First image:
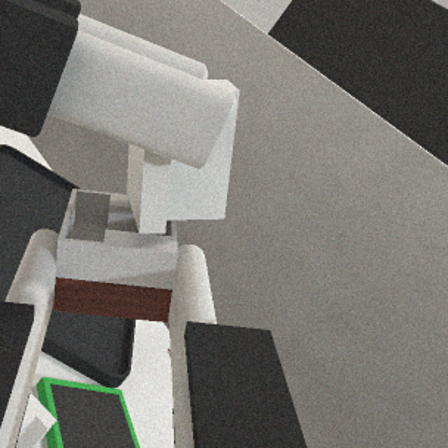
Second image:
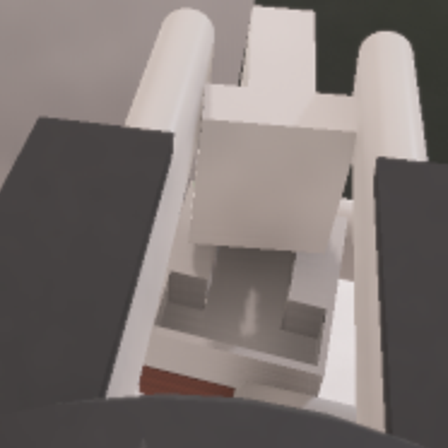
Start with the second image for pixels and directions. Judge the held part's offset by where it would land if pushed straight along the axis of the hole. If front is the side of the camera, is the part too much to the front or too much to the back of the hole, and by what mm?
Too much to the back, 17.2 mm.
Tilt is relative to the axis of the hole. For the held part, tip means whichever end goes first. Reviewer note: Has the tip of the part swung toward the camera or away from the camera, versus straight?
The tip has swung 3° away from the camera.
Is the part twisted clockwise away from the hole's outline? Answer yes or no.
No
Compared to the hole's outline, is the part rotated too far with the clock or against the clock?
against
